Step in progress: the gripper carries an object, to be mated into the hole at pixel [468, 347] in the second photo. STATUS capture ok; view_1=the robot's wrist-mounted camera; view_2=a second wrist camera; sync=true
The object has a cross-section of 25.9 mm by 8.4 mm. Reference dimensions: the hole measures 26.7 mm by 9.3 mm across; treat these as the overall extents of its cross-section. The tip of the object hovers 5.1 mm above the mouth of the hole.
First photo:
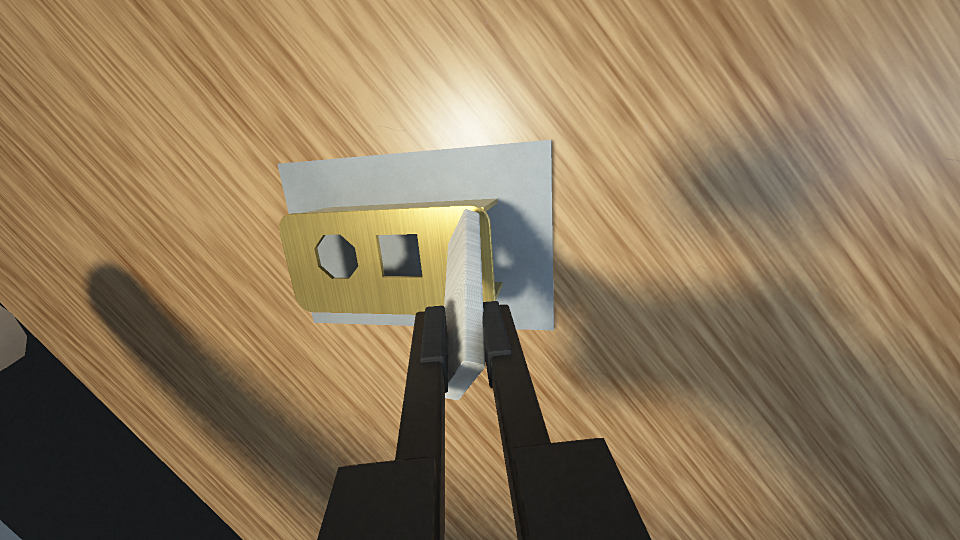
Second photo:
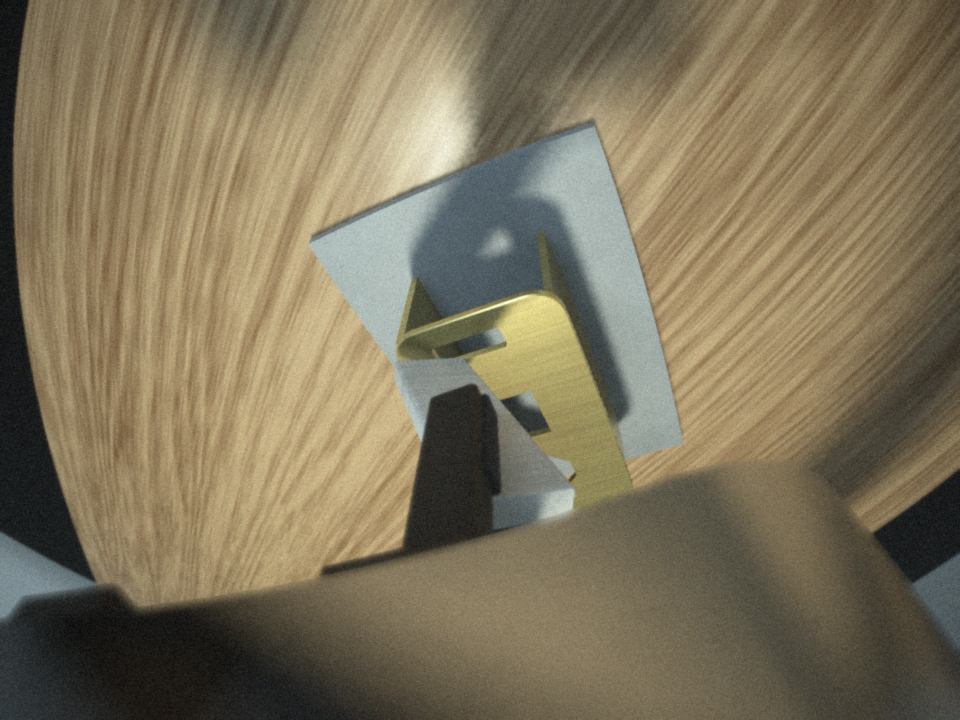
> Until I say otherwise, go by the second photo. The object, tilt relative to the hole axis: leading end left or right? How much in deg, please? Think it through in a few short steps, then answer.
Leading end at (429,369)
50 mm back along its center line: (468,431)
If it were straight, that would be at (413,483)
The difference has a component of 49.6 px right
At about 3.5 px/mm, that's 49.6 / 3.5 = 14.2 mm
Its tail end leans asin(14.2 / 50) = 16° that way, so its leading end points left
So: left, 16 degrees
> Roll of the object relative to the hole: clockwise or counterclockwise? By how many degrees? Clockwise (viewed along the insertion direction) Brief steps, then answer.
Across its leading end, its midline runs from (394,371) to (464,368)
Matched to the hole, that would run from (399,388) to (460,351)
So it's rolled about 30° clockwise
So: clockwise, 30 degrees
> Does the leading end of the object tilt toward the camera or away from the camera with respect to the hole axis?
away
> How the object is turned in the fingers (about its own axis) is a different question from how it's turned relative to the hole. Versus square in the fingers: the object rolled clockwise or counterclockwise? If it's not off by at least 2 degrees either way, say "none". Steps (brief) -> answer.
Across its leading end, its midline runs from (394,371) to (464,368)
Square in the fingers, that would run from (397,385) to (461,354)
So it's rolled about 24° clockwise
So: clockwise
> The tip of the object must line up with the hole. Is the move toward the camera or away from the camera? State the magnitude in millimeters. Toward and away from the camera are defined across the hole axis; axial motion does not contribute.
toward, 8.3 mm
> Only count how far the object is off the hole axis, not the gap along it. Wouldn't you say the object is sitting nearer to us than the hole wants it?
No
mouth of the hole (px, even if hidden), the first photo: (468,255)
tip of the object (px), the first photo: (463,229)
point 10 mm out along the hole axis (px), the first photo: (463,260)
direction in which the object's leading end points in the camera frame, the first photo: [-0.03, -0.68, 0.73]
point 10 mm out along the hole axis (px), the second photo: (467,366)
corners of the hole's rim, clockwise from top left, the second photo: (430,349), (498,327), (508,346), (441,367)
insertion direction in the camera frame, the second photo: [0.03, -0.66, 0.75]
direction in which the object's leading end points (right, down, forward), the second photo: [-0.30, -0.32, 0.90]
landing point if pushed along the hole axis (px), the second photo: (431,360)
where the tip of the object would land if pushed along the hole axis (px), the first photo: (465,227)
